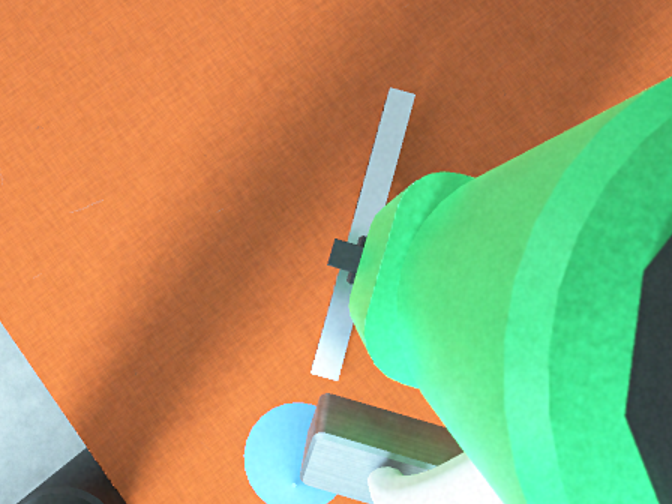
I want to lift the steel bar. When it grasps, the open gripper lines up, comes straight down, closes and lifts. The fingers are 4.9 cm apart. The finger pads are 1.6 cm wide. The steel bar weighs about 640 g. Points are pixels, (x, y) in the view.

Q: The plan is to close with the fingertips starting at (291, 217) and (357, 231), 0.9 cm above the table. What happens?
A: A finger hits the steel bar on the way in.
